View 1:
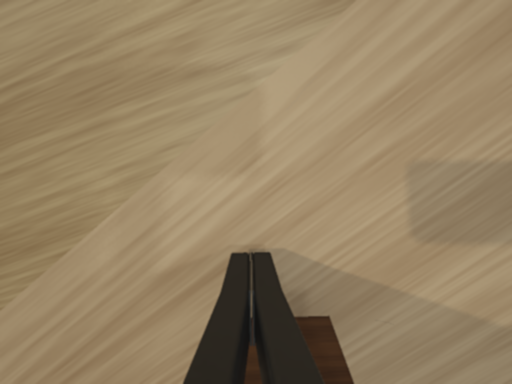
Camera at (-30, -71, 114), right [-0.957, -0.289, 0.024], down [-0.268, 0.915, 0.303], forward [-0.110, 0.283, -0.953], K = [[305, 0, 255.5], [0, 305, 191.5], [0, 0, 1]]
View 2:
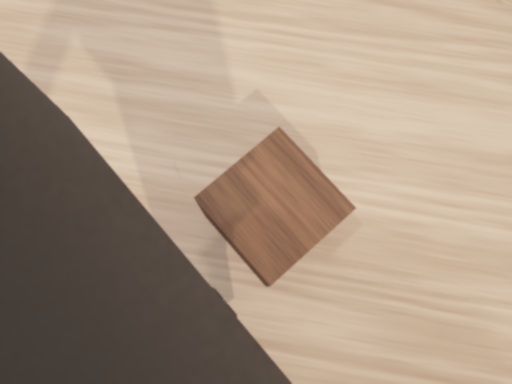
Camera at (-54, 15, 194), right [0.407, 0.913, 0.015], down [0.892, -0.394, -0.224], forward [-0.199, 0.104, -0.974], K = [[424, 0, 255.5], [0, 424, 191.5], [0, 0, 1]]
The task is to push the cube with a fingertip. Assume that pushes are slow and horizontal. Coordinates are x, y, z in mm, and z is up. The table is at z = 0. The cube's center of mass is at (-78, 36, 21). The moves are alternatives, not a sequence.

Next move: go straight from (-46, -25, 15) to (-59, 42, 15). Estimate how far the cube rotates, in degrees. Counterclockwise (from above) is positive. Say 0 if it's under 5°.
40

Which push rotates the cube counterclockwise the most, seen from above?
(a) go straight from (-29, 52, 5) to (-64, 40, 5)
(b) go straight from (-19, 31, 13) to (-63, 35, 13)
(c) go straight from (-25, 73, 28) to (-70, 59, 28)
(c)

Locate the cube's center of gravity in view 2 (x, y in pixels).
(272, 212)

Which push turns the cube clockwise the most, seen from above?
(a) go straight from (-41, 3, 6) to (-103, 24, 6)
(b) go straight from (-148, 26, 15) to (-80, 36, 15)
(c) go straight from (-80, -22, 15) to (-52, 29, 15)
(a)

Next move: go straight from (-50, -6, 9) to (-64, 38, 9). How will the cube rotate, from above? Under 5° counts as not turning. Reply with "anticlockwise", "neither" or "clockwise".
anticlockwise

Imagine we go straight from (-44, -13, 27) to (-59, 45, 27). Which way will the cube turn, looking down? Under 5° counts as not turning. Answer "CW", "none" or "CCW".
CCW

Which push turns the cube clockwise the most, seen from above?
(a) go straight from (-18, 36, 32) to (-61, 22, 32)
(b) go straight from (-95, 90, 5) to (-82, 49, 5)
(a)
